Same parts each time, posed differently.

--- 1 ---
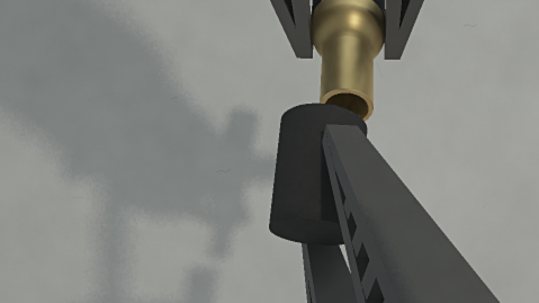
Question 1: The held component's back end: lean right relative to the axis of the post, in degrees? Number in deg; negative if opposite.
-3

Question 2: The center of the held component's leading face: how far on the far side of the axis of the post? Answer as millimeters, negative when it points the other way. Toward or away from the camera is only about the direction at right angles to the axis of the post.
-8

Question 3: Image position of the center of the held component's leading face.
(324, 125)

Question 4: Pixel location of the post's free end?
(346, 108)

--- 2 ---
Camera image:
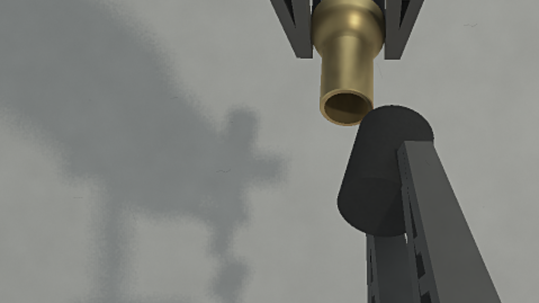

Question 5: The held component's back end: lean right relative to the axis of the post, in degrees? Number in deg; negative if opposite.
-11

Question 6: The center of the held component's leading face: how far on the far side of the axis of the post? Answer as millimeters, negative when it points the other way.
3

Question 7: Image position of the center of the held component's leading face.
(396, 136)

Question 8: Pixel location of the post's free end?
(346, 108)

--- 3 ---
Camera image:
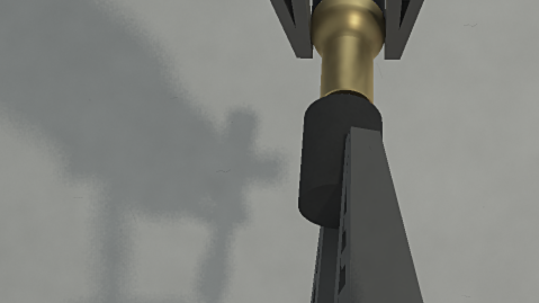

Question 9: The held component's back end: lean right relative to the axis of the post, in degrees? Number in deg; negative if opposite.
0

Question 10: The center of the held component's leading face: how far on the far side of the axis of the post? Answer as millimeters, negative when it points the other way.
0

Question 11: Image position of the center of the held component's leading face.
(343, 120)

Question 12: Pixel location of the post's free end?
(346, 108)

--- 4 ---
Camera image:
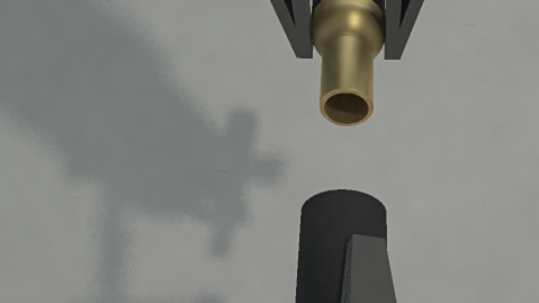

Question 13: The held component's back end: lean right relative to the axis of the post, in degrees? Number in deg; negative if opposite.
0

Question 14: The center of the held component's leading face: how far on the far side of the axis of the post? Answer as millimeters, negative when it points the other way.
0

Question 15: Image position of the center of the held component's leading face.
(344, 212)

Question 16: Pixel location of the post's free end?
(346, 108)

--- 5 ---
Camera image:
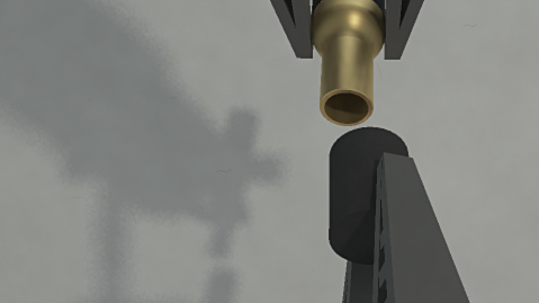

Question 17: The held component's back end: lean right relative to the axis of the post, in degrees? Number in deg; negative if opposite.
2

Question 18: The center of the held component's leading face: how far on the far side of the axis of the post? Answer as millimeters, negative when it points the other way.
2

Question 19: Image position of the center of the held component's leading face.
(368, 157)

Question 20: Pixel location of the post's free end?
(346, 108)

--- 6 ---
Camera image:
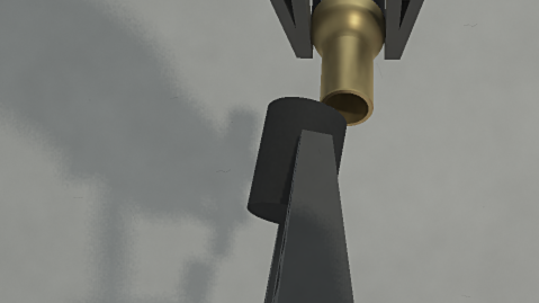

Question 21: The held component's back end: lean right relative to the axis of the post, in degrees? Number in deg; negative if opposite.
-7

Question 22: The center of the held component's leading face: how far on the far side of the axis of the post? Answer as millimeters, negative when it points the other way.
-2

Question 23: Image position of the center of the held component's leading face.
(307, 116)

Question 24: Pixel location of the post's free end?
(346, 108)

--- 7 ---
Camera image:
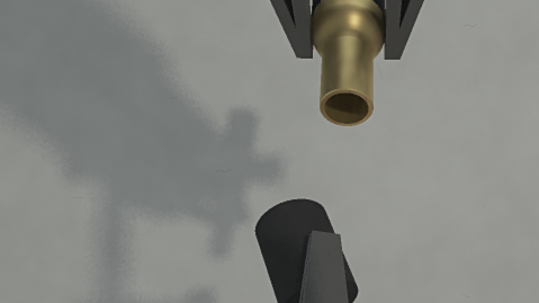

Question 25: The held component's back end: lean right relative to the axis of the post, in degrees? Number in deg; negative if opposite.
20

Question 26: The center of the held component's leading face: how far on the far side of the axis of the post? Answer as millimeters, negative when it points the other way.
17

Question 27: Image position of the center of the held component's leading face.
(291, 223)

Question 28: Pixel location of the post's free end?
(346, 108)

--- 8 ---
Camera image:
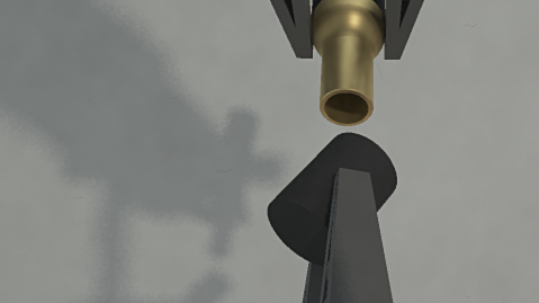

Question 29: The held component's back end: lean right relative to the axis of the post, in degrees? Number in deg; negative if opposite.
-32

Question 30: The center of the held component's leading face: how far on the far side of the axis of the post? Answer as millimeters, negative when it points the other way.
2

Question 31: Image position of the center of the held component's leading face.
(363, 165)

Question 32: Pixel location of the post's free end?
(346, 108)
